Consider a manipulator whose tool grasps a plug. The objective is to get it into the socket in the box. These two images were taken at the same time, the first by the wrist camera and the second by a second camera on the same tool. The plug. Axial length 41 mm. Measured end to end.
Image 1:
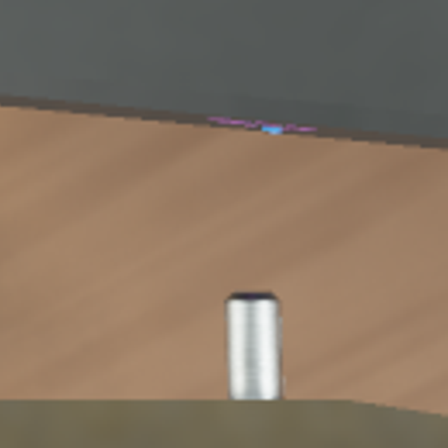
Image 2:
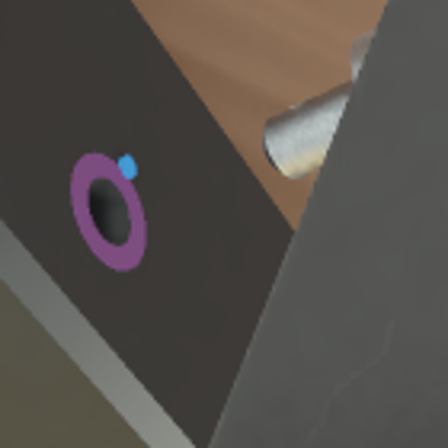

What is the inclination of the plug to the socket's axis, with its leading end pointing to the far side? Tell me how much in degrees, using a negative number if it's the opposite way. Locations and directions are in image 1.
1
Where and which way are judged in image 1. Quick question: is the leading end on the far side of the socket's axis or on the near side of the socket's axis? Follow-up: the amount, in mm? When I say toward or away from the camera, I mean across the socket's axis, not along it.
0.0 mm
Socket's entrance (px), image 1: (262, 124)
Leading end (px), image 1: (252, 292)
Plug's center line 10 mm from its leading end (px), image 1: (255, 394)
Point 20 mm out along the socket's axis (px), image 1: (249, 334)
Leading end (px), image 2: (276, 151)
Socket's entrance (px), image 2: (109, 211)
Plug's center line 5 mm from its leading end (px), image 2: (327, 128)
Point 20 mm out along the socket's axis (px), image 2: (321, 135)
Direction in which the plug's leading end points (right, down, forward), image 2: [-0.88, 0.39, 0.27]
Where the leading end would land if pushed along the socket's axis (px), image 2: (109, 211)
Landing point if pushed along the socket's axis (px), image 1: (262, 124)
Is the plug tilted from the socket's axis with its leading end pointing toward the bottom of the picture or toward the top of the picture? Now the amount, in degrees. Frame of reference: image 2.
4° down
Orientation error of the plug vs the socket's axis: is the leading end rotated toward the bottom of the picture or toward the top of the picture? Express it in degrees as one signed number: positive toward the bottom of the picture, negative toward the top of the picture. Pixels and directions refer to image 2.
4
